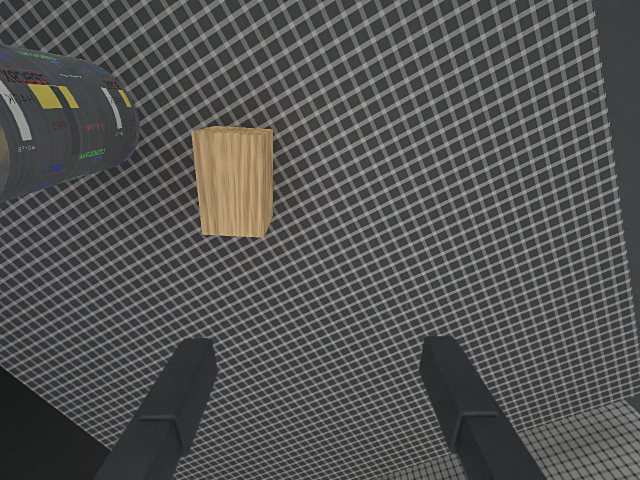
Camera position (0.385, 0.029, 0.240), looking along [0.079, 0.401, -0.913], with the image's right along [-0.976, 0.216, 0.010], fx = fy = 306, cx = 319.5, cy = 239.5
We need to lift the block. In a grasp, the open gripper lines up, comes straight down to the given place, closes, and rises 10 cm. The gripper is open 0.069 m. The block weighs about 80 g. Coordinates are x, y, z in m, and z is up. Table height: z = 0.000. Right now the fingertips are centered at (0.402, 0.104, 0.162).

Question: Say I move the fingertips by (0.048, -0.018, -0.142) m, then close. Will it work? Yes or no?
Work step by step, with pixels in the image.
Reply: Open fingertips: (203, 205) and (295, 205)
Their height above the table: 0.020 m
Way in: clear.
The fingers overlap it by 0.028 m from their tips.
Width at the pads: 0.041 m
Once gripped, the pads press on it head-on.
Weight: about 80 g
Center of mass: (239, 179), 0.021 m horizontally from the middle of where it's gripped
The pads can hold that.
Answer: Yes

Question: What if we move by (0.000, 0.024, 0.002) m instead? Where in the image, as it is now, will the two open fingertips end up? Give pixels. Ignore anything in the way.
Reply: (237, 410) and (428, 408)

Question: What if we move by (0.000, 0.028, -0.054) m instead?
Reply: (264, 317) and (393, 316)
